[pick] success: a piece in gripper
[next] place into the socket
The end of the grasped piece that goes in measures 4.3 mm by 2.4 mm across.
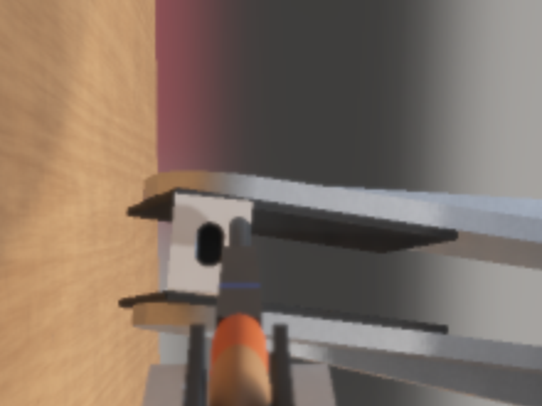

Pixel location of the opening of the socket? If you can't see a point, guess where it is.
(209, 244)

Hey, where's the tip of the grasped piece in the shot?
(239, 234)

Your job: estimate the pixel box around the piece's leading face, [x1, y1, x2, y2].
[229, 216, 249, 251]

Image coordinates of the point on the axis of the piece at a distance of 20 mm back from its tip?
(239, 292)

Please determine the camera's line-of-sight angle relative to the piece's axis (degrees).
17

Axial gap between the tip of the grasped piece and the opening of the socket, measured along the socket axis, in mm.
Can't tell exactly when looking along the axis: probably 0 to 7 mm. A side view would help.

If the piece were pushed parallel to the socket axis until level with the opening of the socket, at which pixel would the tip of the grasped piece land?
(238, 236)

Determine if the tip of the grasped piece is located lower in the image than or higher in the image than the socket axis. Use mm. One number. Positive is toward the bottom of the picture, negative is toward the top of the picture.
-1

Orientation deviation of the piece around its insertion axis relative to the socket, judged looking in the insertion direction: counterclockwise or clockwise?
counterclockwise

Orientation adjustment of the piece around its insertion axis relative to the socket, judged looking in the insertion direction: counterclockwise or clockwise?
clockwise

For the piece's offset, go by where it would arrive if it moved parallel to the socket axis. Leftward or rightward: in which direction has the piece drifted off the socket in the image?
Rightward

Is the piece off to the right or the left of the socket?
It's off to the right.

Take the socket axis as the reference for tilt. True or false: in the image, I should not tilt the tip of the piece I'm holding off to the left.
False

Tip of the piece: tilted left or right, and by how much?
Right by 3°

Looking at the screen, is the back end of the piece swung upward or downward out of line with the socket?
downward

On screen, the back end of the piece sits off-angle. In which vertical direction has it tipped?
Down
